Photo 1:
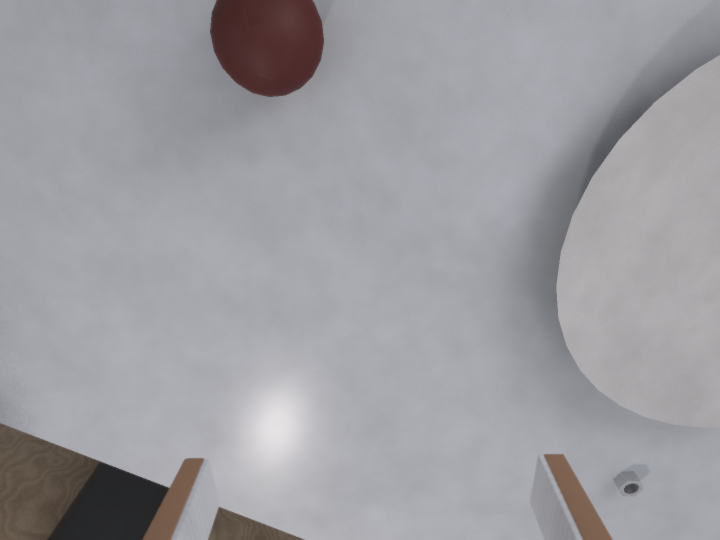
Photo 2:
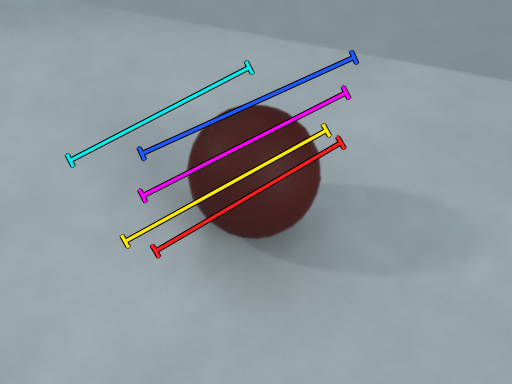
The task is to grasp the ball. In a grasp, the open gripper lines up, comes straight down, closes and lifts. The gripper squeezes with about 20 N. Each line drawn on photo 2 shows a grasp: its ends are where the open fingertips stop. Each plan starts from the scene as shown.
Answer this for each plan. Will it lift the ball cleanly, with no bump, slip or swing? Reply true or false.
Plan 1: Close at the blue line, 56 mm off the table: false
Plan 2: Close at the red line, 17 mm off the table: true
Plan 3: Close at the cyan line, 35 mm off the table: false
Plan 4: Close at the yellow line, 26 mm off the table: true
